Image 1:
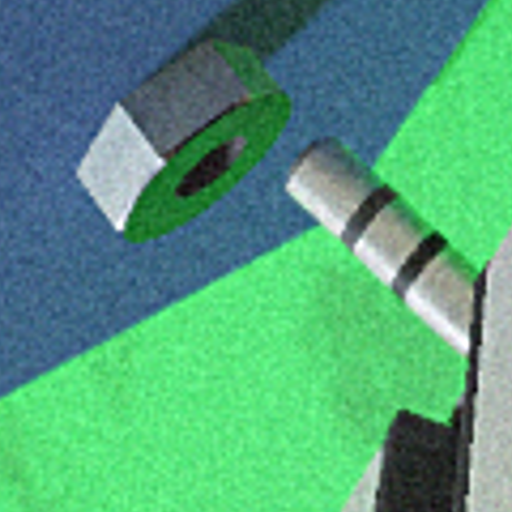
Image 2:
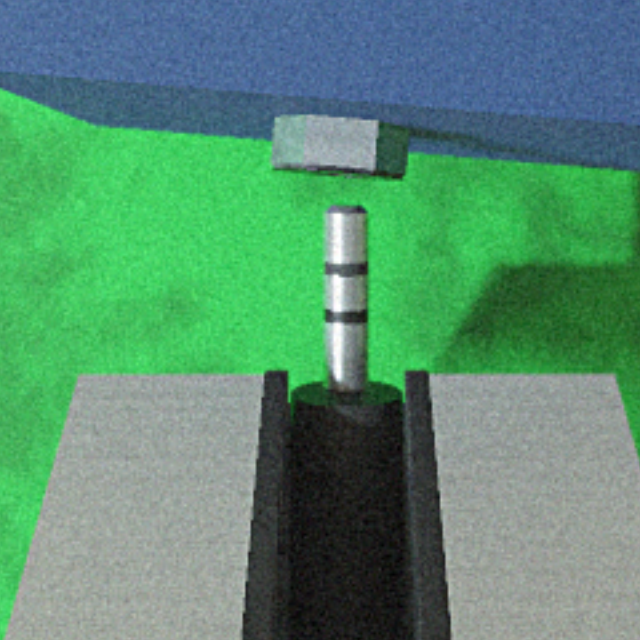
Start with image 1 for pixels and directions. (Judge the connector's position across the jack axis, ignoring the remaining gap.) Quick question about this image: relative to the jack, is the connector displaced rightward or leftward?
It's displaced rightward.
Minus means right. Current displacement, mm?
-4 mm
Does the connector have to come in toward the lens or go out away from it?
in
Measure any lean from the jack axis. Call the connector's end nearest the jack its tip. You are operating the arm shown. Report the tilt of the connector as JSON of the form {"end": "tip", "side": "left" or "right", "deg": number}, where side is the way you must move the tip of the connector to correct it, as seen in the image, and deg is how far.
{"end": "tip", "side": "right", "deg": 8}
